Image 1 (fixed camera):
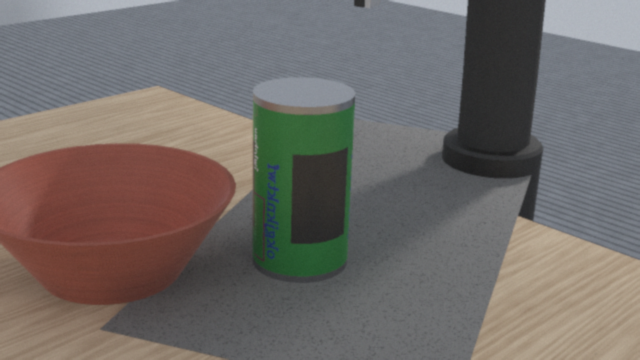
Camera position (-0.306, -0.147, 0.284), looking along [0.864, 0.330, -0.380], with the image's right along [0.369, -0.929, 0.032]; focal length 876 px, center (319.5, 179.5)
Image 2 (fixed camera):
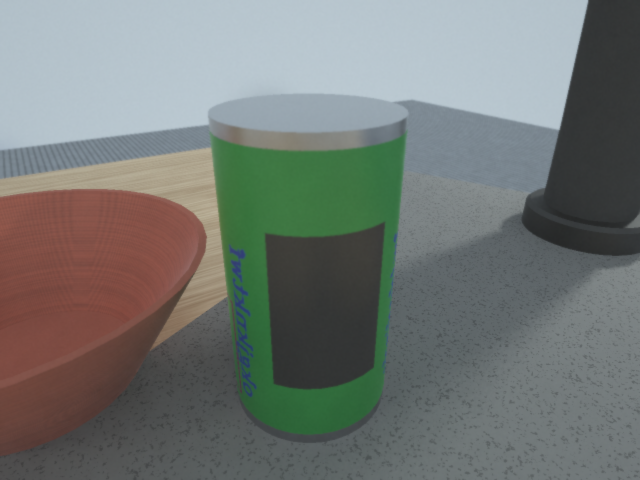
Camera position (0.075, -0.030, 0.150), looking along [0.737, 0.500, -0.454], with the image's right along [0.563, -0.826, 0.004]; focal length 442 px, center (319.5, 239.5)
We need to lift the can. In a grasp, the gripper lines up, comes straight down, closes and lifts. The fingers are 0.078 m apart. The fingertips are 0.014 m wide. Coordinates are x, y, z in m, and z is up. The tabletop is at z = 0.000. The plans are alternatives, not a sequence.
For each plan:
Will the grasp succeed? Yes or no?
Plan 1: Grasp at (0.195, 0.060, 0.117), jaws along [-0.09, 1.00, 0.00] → Yes
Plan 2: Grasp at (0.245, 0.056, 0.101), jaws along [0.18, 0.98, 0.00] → No
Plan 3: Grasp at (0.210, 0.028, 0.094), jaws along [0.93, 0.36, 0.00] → No
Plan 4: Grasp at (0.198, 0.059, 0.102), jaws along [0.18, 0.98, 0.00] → Yes
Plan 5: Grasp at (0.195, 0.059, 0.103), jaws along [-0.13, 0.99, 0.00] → Yes
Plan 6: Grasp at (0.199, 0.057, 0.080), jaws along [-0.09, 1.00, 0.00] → Yes
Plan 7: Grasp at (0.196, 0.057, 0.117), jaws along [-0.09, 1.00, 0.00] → Yes
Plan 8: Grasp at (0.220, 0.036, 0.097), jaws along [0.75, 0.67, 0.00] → No
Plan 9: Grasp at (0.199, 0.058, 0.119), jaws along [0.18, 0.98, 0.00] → Yes
